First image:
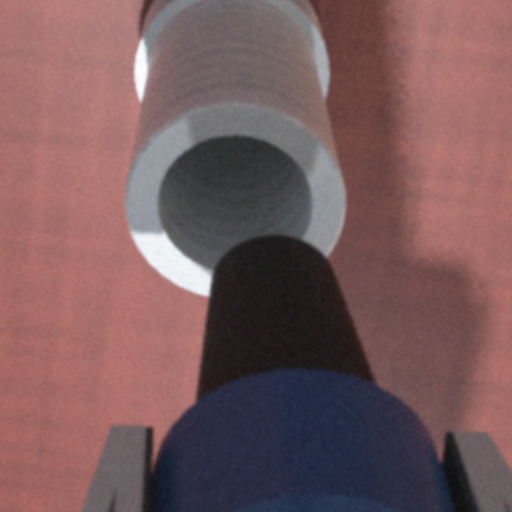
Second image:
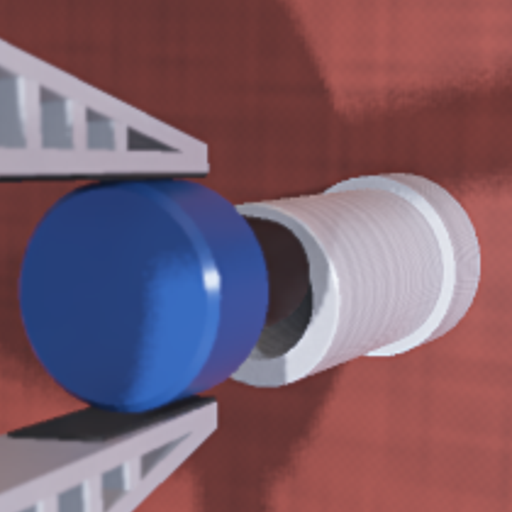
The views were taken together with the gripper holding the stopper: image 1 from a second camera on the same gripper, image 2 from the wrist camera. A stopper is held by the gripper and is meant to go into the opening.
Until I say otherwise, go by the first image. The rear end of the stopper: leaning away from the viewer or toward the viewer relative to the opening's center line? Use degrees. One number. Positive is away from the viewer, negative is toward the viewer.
5

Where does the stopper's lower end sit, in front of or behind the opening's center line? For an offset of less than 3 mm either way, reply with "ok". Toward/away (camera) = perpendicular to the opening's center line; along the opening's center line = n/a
behind

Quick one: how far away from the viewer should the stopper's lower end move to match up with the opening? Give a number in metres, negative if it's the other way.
-0.0061

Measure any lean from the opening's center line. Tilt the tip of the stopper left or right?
Right

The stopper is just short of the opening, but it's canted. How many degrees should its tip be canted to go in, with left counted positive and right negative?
-2°

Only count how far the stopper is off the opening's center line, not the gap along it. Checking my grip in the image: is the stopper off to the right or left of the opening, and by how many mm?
Right, 4.0 mm

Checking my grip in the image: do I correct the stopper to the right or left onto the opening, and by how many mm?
Left, 4.0 mm

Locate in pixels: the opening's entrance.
(234, 205)

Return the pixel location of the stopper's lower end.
(273, 286)

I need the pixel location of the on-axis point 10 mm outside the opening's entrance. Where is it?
(236, 255)

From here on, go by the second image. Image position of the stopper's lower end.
(261, 271)

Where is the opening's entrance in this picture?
(256, 295)

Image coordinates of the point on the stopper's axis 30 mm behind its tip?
(146, 291)

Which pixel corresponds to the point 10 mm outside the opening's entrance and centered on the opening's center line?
(218, 305)

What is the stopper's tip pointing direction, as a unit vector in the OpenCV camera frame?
[0.35, -0.06, 0.93]

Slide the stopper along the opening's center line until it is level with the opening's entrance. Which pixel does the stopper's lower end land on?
(288, 265)

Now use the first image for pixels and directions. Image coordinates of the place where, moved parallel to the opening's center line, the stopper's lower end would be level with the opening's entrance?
(269, 248)

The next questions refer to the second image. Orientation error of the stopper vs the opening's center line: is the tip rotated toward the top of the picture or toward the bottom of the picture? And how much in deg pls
down, 1 degree

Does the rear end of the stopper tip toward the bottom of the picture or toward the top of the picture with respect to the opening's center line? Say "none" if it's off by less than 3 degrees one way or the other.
none
